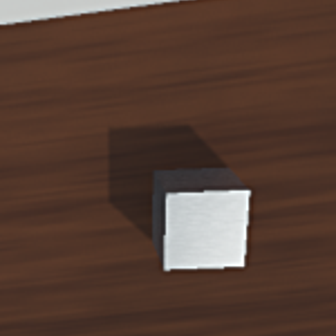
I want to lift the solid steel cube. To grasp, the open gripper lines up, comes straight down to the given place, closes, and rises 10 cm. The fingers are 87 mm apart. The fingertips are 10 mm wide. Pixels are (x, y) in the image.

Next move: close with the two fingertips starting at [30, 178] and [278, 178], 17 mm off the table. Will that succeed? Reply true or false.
false
